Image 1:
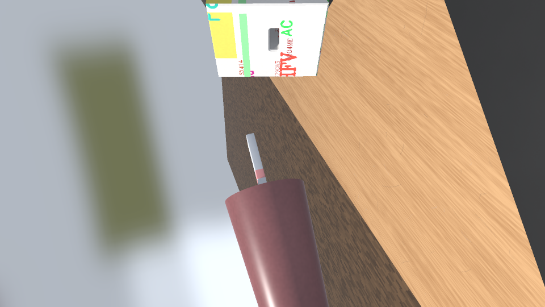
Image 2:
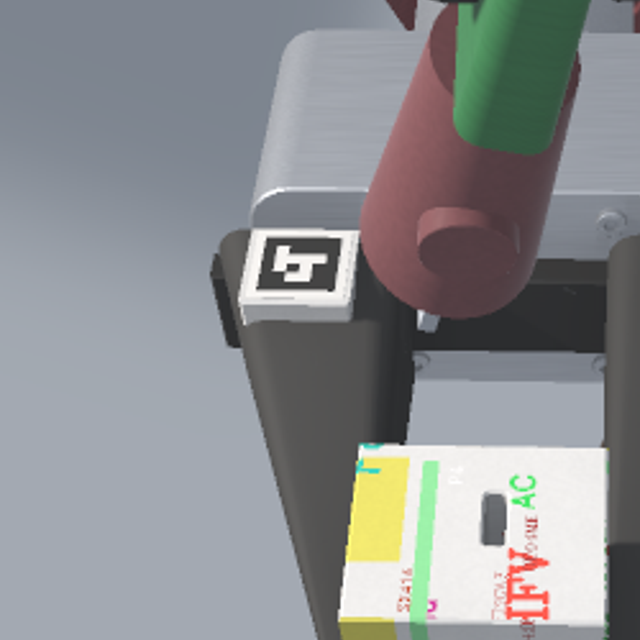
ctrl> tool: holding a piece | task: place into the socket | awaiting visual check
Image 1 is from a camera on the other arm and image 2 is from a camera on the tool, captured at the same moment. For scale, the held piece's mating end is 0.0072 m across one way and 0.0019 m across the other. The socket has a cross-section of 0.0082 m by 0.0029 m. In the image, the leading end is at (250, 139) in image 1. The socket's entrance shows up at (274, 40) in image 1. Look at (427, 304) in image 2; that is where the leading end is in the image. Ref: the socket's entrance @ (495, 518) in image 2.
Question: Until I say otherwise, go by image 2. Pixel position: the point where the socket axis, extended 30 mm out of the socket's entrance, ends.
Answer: (485, 357)

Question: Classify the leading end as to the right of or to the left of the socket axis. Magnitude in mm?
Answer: left, 5.9 mm

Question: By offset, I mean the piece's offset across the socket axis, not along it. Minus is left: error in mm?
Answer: -5.9 mm

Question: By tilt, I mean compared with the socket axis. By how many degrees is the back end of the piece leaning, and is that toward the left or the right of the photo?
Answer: 13°, toward the right.

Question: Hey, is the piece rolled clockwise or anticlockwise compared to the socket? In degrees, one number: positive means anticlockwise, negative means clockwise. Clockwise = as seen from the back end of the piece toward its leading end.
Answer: 2

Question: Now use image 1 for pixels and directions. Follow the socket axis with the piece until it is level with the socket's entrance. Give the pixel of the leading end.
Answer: (253, 34)

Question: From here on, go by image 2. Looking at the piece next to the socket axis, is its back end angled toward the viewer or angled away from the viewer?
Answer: toward

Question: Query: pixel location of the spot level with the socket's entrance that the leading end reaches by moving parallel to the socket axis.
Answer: (447, 504)

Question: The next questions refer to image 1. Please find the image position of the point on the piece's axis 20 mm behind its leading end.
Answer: (271, 220)

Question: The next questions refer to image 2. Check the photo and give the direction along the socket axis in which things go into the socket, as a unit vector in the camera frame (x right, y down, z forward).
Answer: [0.00, 0.57, 0.82]

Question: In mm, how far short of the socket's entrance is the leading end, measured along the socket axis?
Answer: 36.2 mm

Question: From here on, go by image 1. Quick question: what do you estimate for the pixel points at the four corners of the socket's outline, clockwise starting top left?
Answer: (269, 29), (279, 28), (279, 50), (269, 50)

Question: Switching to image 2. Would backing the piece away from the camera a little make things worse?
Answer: Yes

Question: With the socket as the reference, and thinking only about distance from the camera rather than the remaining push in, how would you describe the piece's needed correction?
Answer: Closer to the camera

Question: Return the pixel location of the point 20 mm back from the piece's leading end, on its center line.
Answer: (460, 198)

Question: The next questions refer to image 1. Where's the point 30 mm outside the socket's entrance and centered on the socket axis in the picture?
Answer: (276, 122)
